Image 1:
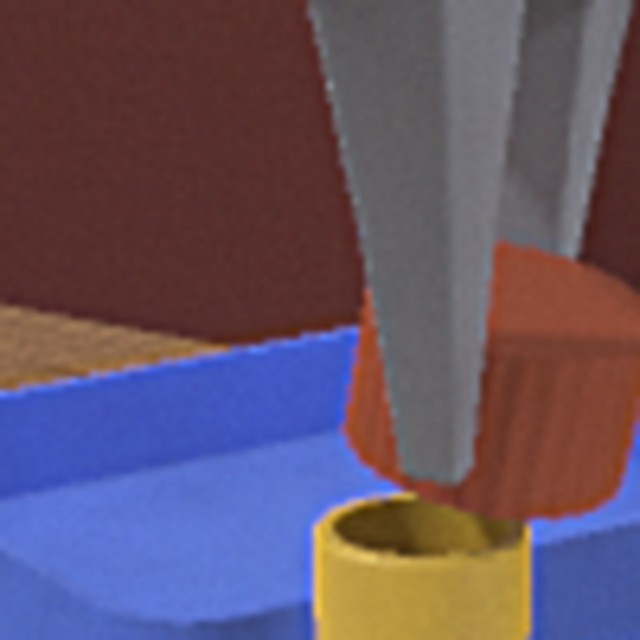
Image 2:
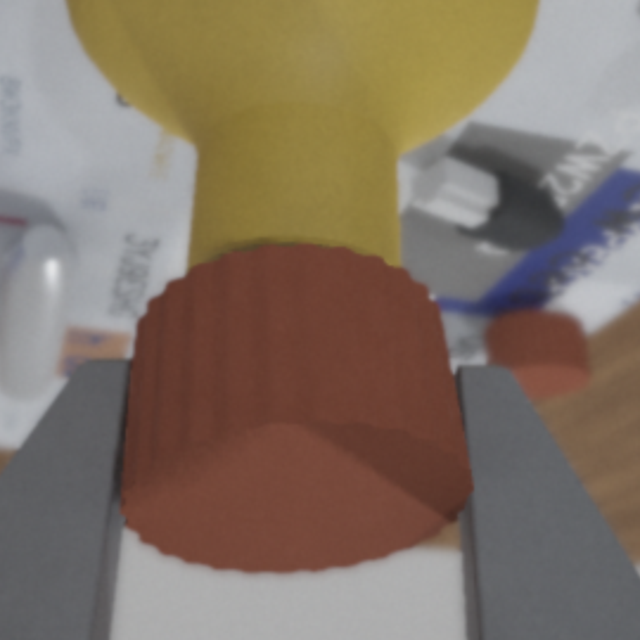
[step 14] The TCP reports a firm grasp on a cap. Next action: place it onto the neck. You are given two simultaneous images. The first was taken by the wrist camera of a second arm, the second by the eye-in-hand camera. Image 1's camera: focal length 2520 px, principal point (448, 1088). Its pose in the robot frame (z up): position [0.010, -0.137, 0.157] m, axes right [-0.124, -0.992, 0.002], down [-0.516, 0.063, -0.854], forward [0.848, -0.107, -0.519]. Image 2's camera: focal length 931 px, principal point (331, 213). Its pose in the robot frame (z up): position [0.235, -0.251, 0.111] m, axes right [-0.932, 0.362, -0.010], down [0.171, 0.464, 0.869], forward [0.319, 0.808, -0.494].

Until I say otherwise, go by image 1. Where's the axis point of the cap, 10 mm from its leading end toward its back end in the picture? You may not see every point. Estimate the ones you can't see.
(502, 363)

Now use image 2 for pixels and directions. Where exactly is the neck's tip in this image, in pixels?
(293, 290)

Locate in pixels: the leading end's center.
(290, 341)

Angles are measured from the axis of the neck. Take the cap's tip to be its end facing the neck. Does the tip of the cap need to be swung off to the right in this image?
Yes.

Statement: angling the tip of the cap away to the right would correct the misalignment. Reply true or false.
true

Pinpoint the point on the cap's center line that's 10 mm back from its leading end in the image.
(295, 433)

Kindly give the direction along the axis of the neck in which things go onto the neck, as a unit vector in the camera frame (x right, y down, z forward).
[0.01, -0.87, 0.49]

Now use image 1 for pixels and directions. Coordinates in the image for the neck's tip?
(422, 526)

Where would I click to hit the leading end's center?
(483, 452)

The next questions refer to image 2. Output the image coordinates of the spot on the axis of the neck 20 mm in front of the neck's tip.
(287, 475)

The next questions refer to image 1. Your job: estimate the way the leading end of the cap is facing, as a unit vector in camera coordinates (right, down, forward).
[-0.18, 0.76, 0.62]

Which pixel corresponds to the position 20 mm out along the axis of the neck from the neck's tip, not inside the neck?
(421, 339)

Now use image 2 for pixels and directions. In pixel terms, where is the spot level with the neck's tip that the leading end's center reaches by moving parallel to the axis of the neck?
(293, 262)

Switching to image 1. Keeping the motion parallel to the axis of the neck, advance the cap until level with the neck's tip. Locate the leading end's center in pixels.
(482, 531)

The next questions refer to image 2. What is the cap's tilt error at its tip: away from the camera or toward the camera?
The tip is off by 12° away from the camera.

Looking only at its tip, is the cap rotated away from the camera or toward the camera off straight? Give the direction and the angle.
Away from the camera, 12°

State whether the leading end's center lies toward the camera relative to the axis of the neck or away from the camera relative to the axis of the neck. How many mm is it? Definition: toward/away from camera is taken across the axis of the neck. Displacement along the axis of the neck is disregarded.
6.8 mm toward
